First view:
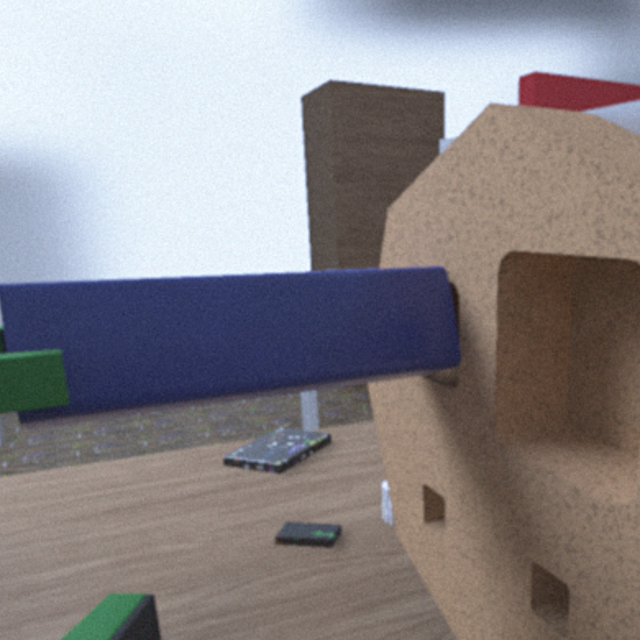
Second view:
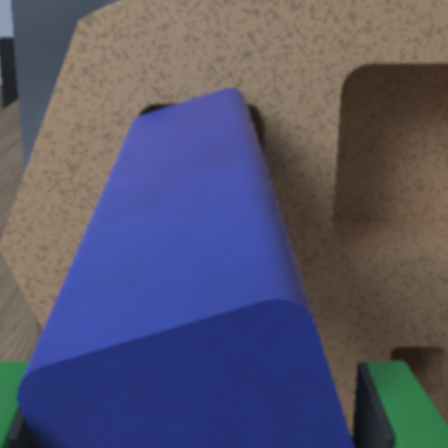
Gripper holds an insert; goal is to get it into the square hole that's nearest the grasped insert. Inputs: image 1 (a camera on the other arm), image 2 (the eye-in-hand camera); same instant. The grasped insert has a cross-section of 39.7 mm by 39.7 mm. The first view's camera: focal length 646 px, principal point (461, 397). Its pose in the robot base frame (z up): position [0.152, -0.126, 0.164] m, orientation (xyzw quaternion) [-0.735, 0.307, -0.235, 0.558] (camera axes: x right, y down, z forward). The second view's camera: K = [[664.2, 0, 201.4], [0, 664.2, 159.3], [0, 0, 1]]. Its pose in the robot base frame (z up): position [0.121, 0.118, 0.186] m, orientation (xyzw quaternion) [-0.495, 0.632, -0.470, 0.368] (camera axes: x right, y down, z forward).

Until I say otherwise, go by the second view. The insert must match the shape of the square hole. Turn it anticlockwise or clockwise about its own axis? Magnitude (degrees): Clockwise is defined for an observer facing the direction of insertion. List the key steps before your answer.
Across its tip, its midline runs from (146, 174) to (257, 139)
Matched to the square hole, that would run from (142, 157) to (260, 157)
So it's rolled about 18° anticlockwise
So: 18 degrees clockwise

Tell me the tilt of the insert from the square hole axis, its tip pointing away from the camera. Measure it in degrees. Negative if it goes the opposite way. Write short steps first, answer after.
If it were straight, the insert would be seen about 17° from end-on
It's seen about 17° from end-on
Its tail end leans 17 - 17 = 0°
So: 0

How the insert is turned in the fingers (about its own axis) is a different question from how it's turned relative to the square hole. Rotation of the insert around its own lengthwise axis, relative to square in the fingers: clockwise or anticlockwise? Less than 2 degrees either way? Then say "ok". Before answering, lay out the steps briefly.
Across its tip, its midline runs from (146, 174) to (257, 139)
Square in the fingers, that would run from (142, 157) to (260, 157)
So it's rolled about 18° anticlockwise
So: Anticlockwise

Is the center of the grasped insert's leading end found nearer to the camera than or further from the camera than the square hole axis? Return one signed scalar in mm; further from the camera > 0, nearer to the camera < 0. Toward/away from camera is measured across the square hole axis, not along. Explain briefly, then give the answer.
The second view: tip at (201, 157), square hole at (201, 165)
The first view: tip at (430, 323), square hole at (432, 331)
Let g be the gap along the axis, d the offset away from the second view's camera, and s the offset to the right in the second view
s ≈ 0.1 mm
In the second view it looks -2.8 mm out along the axis: 0.3 g + 0.96 d = -2.8
In the first view it looks 0.4 mm out along the axis: 0.88 g + 0.09 d - 0.47 s = 0.4
Solving: g = 0.8 mm, d = -3.2 mm
So: -3.2
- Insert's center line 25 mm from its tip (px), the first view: (374, 328)
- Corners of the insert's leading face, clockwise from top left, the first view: (402, 287), (446, 262), (462, 365), (417, 377)
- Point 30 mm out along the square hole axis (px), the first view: (364, 337)
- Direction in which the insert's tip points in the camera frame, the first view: [0.85, -0.14, 0.51]
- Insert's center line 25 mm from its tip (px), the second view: (201, 180)
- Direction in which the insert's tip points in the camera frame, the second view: [0.00, -0.29, 0.96]
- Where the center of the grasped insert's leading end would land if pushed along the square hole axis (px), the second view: (201, 156)
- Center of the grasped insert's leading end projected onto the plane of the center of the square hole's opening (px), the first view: (432, 323)
